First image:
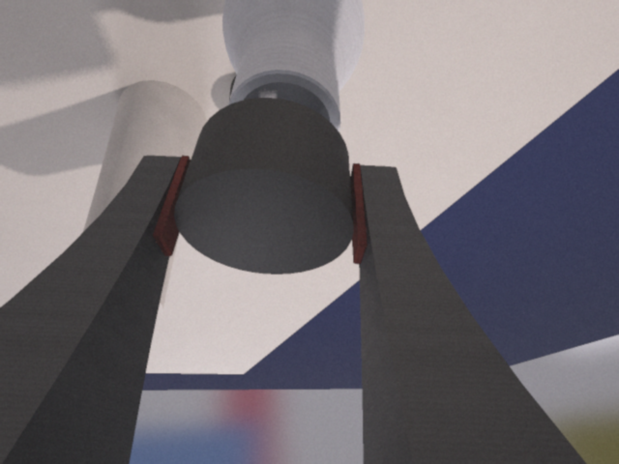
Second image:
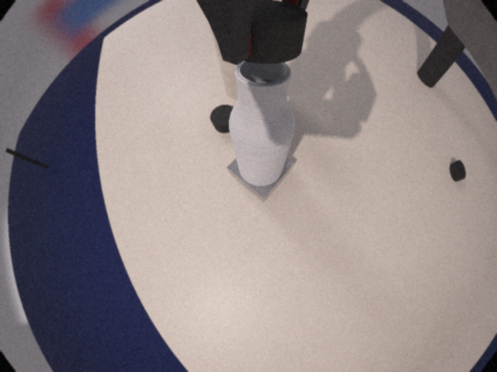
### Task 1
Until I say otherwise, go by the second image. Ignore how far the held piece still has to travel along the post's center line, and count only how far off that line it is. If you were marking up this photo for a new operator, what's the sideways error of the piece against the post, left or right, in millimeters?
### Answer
Right, 0.6 mm

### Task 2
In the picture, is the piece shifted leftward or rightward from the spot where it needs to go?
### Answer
It's shifted rightward.

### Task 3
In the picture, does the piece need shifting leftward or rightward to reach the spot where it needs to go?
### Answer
It needs shifting leftward.

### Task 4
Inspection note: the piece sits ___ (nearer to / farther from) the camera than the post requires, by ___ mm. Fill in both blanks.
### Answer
Farther from, 0.9 mm

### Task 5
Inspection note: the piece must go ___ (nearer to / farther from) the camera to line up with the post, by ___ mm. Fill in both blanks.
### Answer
Nearer to, 0.9 mm

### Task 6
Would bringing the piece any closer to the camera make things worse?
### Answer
No
